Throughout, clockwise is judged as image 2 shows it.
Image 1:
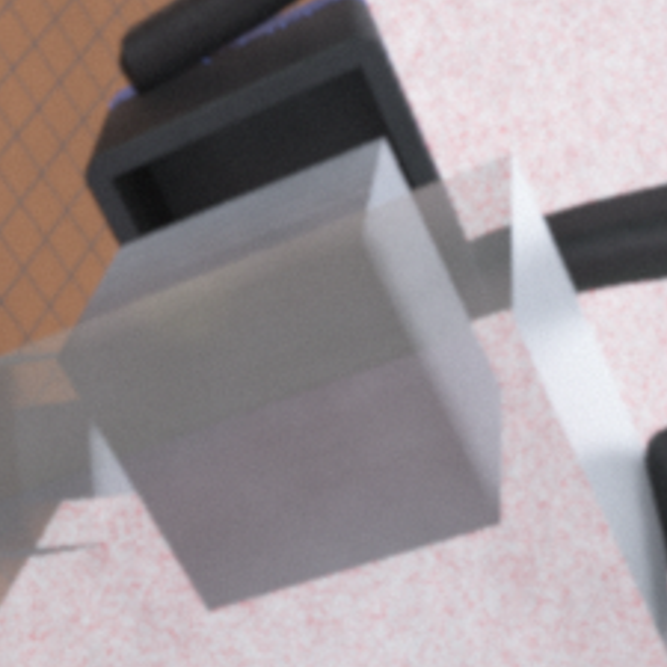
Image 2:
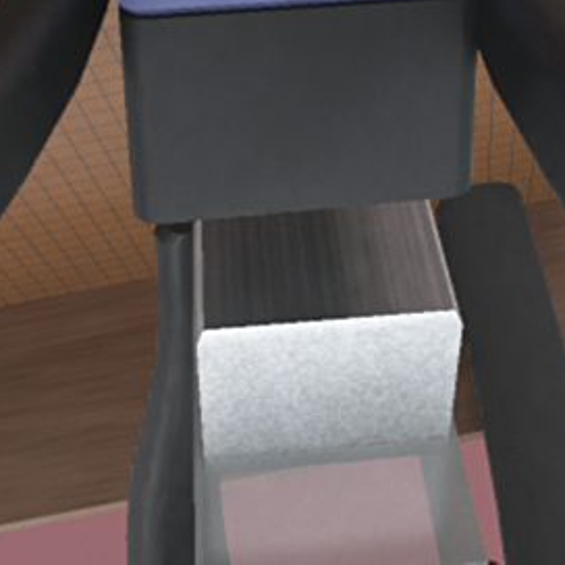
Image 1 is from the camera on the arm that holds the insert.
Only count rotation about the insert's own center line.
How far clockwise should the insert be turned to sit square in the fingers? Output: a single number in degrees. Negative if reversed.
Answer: -27
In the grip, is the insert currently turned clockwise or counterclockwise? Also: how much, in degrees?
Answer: clockwise, 27°
